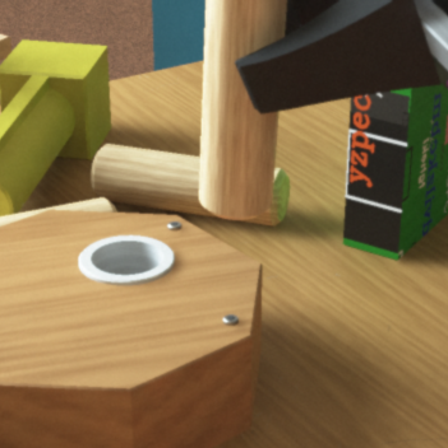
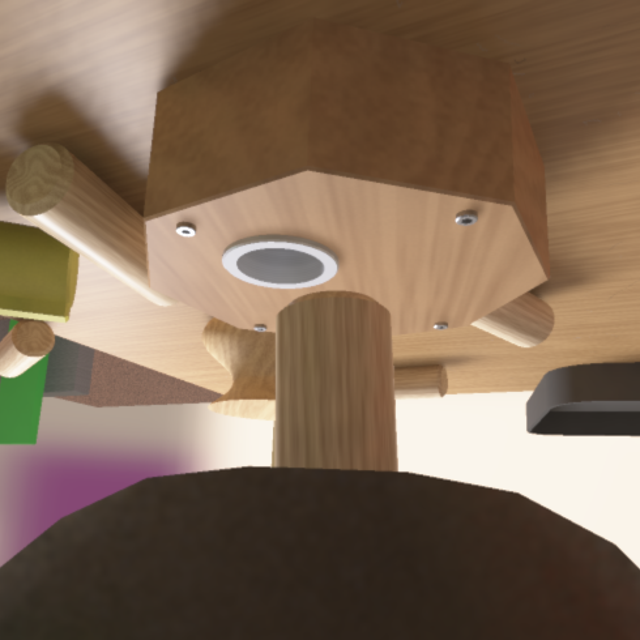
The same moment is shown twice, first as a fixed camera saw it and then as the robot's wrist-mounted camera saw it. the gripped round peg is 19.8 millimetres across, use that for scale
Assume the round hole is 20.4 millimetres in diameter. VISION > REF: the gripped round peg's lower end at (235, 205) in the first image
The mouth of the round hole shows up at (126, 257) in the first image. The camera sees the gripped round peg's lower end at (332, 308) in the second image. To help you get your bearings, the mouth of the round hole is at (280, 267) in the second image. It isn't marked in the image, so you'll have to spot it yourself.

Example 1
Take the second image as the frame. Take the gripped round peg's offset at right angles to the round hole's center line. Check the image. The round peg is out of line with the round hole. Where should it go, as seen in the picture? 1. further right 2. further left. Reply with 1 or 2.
2

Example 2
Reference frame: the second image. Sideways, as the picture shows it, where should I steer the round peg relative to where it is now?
Further left

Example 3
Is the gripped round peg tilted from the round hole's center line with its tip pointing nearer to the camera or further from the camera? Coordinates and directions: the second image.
Further

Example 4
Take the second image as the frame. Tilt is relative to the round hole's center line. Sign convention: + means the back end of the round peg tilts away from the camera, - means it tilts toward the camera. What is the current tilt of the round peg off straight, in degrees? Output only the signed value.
-2.2

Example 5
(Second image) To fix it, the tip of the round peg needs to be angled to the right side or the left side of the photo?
It needs to be angled to the right side.

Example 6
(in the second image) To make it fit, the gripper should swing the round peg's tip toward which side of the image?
Right

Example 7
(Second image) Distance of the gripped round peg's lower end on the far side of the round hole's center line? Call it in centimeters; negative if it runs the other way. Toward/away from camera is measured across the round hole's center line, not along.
-2.9

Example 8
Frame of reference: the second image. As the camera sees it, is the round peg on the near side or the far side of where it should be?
the near side

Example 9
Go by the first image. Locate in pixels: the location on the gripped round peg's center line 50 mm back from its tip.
(245, 29)

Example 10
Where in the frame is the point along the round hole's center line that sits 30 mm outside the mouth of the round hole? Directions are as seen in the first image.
(122, 159)

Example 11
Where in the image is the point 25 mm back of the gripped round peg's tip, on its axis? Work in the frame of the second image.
(336, 453)

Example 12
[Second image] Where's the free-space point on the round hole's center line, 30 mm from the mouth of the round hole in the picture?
(273, 395)

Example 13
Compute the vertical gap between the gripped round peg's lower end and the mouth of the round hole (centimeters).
2.0 cm

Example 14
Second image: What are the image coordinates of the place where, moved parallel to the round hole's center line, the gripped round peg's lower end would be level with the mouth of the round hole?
(336, 203)

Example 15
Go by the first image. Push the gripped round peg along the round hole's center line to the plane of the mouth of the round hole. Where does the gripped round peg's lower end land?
(235, 269)

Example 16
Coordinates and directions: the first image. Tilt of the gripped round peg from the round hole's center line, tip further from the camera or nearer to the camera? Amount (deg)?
Further, 2.7°

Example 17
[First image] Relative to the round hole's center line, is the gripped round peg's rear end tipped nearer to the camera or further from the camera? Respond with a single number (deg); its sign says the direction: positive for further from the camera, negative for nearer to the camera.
-2.7

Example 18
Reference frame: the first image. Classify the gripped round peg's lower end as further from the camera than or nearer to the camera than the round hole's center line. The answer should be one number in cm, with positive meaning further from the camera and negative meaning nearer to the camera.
-0.8

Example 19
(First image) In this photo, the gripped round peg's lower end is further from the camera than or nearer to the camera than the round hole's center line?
Nearer
